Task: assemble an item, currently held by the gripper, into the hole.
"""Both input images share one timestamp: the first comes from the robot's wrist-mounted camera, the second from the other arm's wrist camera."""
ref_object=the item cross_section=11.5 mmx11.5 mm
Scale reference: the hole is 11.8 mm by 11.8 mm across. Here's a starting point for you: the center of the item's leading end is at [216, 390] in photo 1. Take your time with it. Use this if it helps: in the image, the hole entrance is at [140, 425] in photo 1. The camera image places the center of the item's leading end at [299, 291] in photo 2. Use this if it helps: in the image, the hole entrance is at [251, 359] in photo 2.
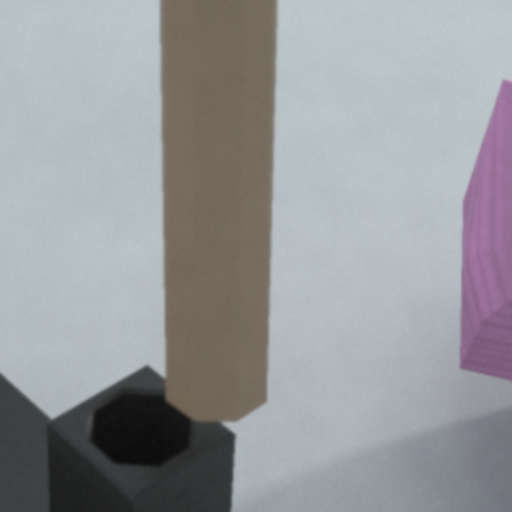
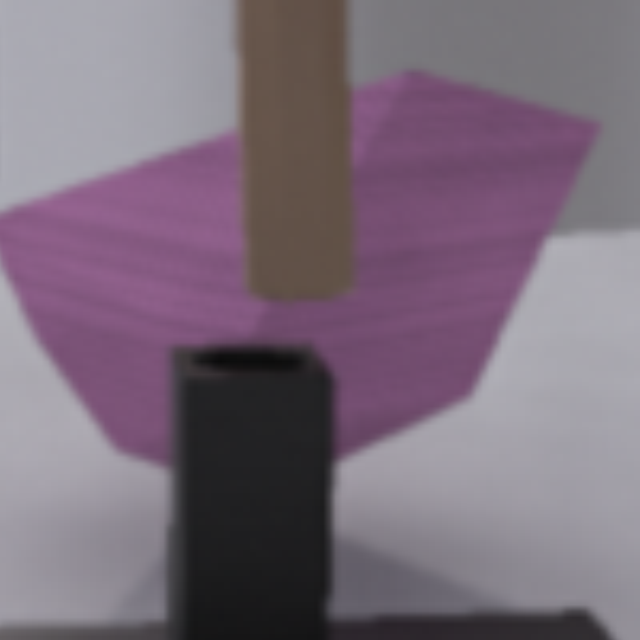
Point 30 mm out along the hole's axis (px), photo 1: [143, 214]
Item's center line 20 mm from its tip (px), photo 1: [217, 244]
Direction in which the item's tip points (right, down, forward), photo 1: [0.02, 0.91, 0.42]
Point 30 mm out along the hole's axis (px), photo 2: [255, 77]
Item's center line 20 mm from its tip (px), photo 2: [293, 108]
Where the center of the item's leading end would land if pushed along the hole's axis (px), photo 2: [298, 345]
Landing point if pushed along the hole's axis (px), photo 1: [214, 428]
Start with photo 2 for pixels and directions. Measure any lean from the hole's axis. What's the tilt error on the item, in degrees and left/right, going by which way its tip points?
2.8° right
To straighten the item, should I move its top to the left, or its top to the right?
Top to the right
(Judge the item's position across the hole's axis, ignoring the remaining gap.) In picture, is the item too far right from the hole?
Yes
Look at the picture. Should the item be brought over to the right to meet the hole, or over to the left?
left
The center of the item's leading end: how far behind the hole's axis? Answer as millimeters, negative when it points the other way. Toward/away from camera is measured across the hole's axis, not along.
7.1
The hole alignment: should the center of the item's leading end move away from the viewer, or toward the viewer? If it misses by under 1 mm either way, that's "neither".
Toward
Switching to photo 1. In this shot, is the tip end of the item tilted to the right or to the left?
It's tilted to the right.
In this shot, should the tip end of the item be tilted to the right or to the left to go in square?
It should be tilted to the left.
